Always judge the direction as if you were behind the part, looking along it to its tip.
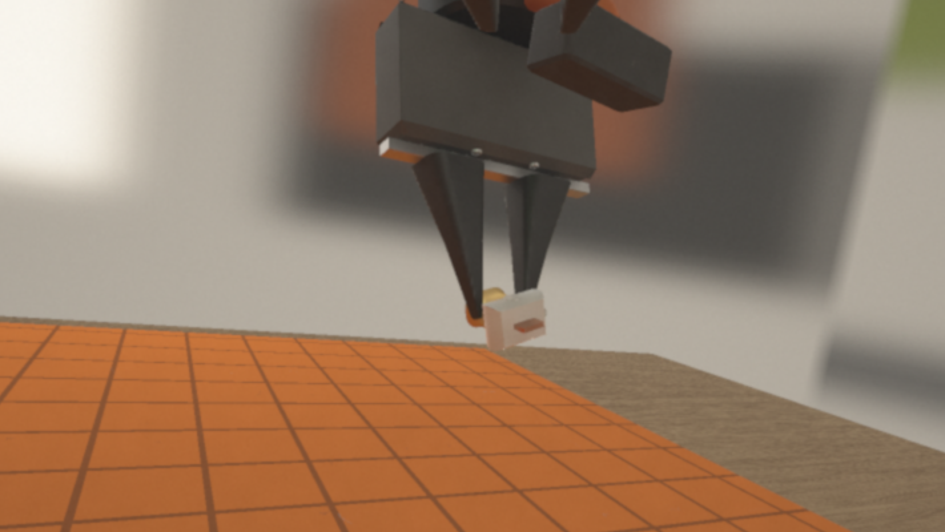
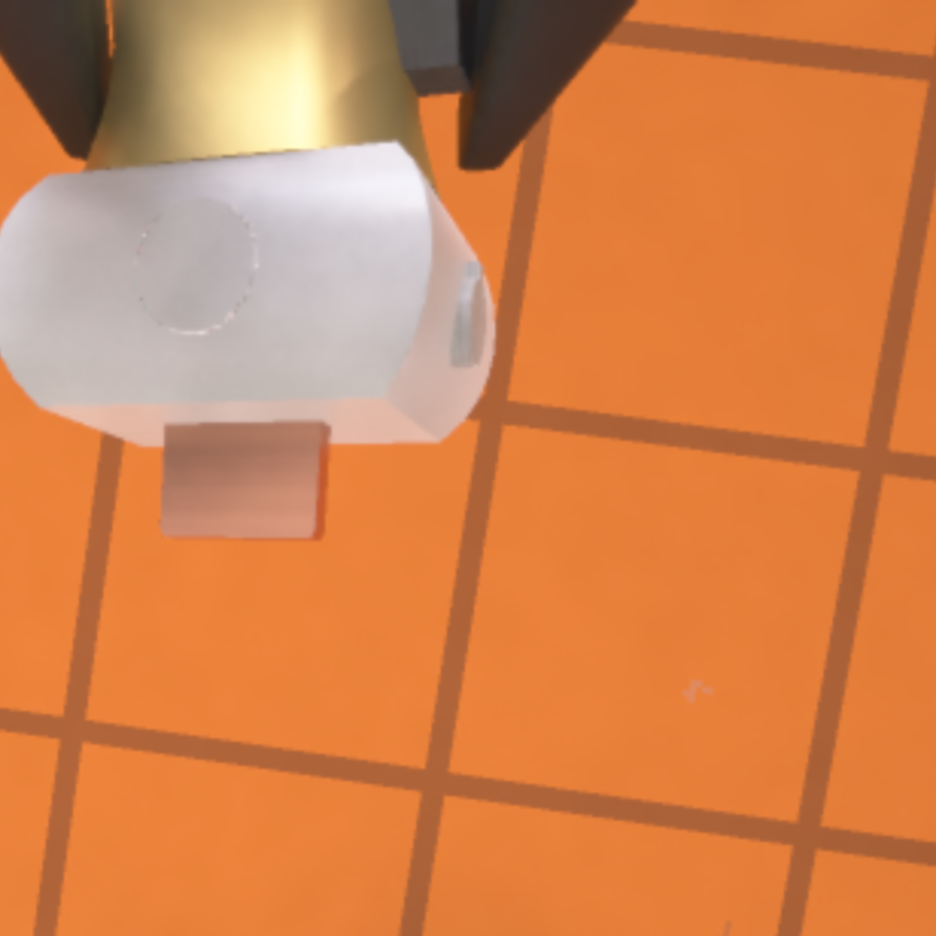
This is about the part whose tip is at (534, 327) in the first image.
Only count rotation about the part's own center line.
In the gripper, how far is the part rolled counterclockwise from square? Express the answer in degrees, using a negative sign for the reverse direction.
-19
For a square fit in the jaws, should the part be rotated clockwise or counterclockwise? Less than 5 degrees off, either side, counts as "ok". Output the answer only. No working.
Counterclockwise
